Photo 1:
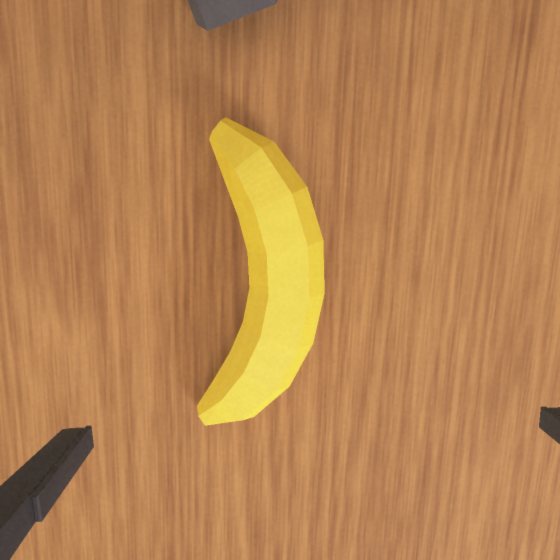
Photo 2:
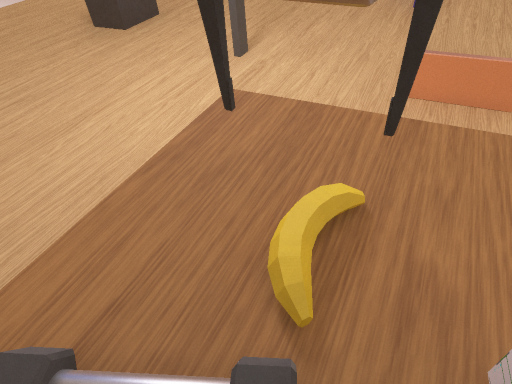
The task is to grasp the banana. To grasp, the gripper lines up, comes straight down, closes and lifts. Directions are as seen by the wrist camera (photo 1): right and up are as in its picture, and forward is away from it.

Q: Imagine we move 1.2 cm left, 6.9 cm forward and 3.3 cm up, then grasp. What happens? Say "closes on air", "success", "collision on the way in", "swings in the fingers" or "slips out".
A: closes on air

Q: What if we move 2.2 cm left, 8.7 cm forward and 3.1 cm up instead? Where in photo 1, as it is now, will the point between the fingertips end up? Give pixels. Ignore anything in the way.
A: [250, 284]

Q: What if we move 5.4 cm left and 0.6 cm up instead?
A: [81, 401]

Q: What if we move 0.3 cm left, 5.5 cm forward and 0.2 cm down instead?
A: [297, 379]

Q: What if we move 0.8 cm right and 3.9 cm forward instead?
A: [332, 383]

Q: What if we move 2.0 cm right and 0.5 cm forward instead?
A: [401, 419]

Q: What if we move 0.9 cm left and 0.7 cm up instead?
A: [281, 395]

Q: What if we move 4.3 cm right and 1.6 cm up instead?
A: [507, 357]

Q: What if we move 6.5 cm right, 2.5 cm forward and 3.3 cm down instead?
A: [538, 509]
